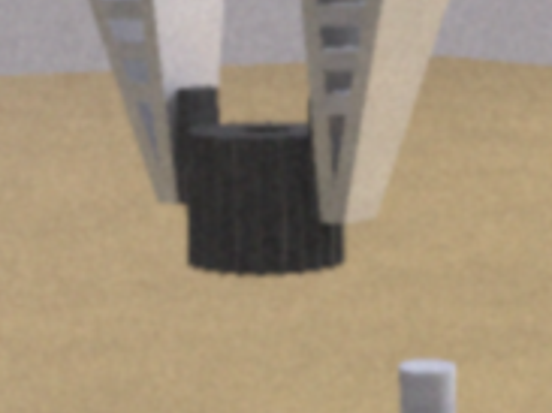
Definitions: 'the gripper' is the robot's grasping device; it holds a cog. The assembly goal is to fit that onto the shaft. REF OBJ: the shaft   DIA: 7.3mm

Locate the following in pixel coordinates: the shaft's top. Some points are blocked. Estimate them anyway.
(427, 366)
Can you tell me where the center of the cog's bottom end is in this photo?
(266, 262)
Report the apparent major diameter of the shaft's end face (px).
56 px
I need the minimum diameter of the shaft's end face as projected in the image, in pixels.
13 px
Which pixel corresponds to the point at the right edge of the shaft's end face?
(455, 366)
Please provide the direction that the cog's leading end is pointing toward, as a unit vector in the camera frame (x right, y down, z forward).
[0.01, 0.99, 0.15]
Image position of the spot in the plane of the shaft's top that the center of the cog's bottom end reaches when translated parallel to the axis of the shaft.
(266, 320)
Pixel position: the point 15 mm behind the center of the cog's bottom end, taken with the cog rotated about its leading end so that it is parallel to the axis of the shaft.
(264, 159)
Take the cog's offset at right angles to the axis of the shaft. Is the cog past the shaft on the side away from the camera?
Yes
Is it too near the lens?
No
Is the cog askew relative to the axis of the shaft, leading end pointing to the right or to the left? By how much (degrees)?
0°
